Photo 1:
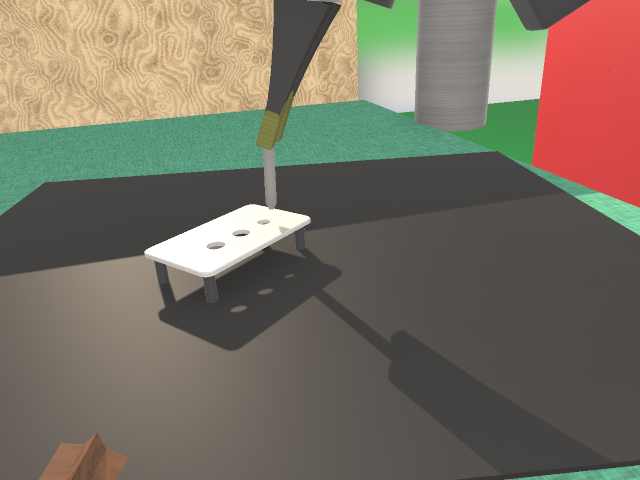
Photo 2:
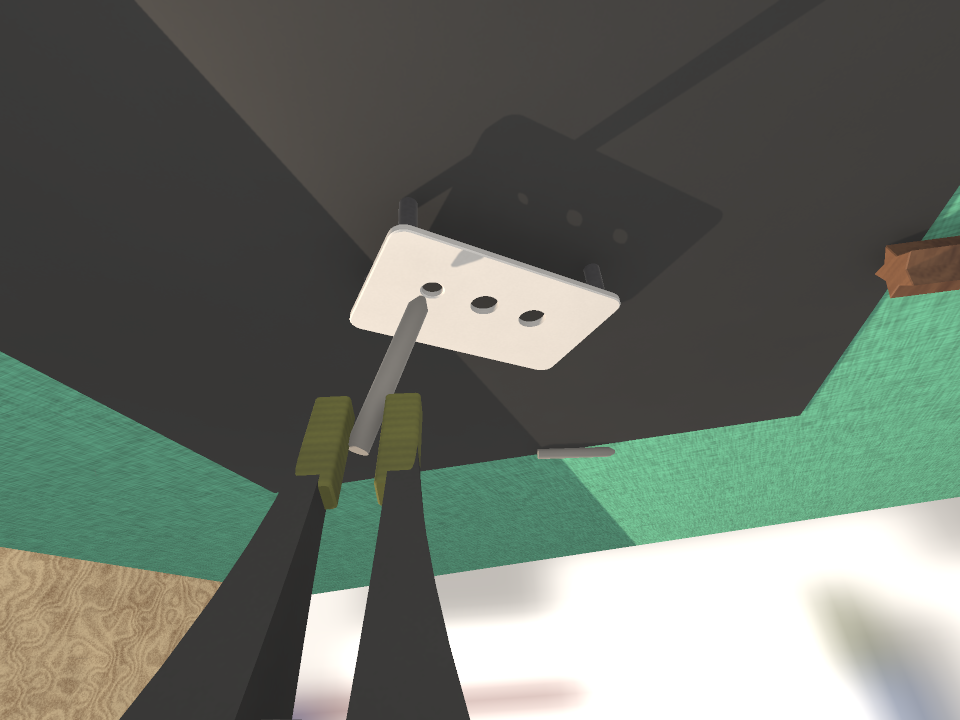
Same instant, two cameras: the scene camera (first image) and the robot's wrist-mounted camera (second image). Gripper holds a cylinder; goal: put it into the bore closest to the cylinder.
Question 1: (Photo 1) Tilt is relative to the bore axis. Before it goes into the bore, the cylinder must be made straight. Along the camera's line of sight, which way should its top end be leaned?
Toward the camera
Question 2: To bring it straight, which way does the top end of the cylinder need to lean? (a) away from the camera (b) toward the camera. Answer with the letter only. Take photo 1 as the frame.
b
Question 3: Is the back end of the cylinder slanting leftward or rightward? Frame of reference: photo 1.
It slants rightward.
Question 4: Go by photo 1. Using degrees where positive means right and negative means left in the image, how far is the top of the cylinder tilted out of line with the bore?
2.3°
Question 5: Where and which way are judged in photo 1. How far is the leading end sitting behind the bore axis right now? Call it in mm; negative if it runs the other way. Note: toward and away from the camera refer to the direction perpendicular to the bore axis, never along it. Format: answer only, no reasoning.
+1.4
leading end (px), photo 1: (271, 209)
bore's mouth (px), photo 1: (264, 221)
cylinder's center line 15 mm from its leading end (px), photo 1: (270, 179)
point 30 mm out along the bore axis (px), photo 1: (258, 163)
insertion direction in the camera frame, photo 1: [0.05, 0.91, 0.40]
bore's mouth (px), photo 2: (432, 290)
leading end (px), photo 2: (422, 298)
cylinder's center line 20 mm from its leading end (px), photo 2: (395, 359)
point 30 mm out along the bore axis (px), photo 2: (433, 382)
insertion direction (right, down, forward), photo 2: [-0.06, -0.84, 0.54]
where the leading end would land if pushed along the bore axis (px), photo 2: (422, 282)
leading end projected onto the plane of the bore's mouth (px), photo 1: (272, 220)
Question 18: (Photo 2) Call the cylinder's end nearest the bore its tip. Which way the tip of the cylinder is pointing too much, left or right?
It points too much to the right.
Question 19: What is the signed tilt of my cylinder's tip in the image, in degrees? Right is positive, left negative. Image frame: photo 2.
19.3°
